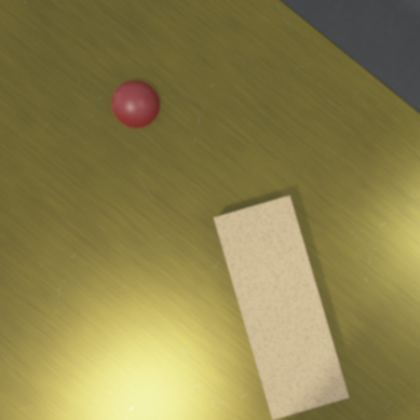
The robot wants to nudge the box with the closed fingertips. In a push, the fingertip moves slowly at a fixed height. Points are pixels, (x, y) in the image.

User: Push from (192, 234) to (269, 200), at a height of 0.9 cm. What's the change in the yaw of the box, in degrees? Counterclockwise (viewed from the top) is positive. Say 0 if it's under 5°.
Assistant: -28
